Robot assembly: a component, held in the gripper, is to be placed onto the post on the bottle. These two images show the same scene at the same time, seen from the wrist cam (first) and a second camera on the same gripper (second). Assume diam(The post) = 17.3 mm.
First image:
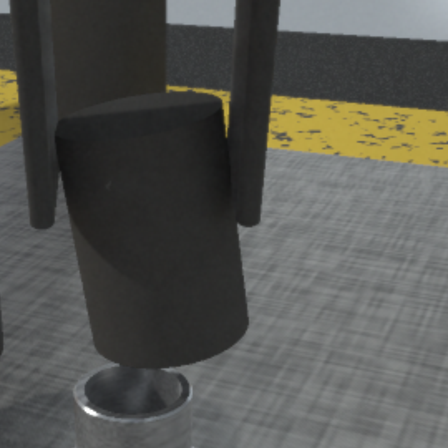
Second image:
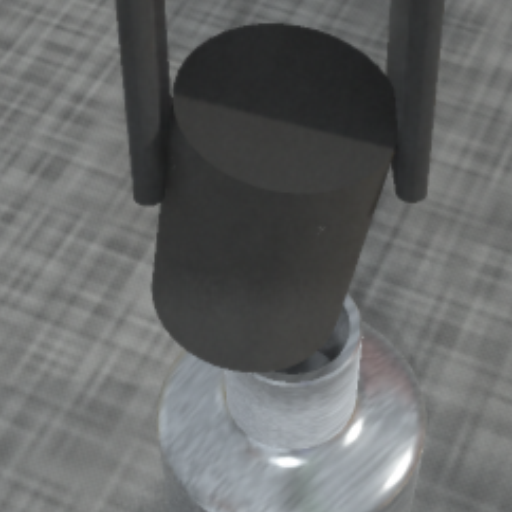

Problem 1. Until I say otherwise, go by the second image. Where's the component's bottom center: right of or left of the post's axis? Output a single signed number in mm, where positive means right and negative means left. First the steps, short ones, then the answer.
Bottom at [246, 292], post at [292, 325]
Gap along the axis ≈ 8.6 mm
Pushed straight on, it lands at [247, 334]
Its miss has a component of 44.7 px left
Scale that way ≈ 8.19 px/mm
Offset = 44.7 / 8.19 = 5.5 mm
Answer: -5.5
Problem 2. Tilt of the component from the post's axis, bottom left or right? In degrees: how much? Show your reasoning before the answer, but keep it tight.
Bottom at [246, 292]
30 mm back along its center line: [285, 114]
If it were straight, that would be at [240, 109]
The difference has a component of 45.3 px right
At about 10.38 px/mm, that's 45.3 / 10.38 = 4.4 mm
Its rear end leans asin(4.4 / 30) = 8° that way, so its bottom points left
Answer: left, 8 degrees
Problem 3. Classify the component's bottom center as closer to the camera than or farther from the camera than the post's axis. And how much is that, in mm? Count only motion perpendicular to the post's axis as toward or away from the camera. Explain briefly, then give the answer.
The second image: bottom at [246, 292], post at [292, 325]
The first image: bottom at [170, 331], post at [132, 388]
Let g be the gap along the axis, d the offset away from the second image's camera, and s the offset to the right in the second image
s ≈ -5.5 mm
In the second image it looks 3.7 mm out along the axis: 0.57 g + 0.82 d + 0.03 s = 3.7
In the first image it looks 8.0 mm out along the axis: 0.86 g - 0.51 d = 8.0
Solving: g = 8.6 mm, d = -1.2 mm
Answer: closer, 1.2 mm
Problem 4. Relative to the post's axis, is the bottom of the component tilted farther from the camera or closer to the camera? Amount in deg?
farther, 1 degree
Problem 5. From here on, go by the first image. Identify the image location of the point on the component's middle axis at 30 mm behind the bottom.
[138, 125]
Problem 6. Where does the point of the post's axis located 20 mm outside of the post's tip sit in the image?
[131, 261]
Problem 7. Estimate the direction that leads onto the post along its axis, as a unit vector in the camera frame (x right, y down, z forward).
[0.03, 0.90, 0.43]
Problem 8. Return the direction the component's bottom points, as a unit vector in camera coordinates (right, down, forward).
[0.17, 0.90, 0.40]
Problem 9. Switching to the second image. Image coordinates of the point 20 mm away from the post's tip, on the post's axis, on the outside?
[294, 221]
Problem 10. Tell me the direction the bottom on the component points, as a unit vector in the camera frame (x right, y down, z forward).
[-0.11, 0.57, 0.81]
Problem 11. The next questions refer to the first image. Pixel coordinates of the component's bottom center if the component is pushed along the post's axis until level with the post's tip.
[170, 383]
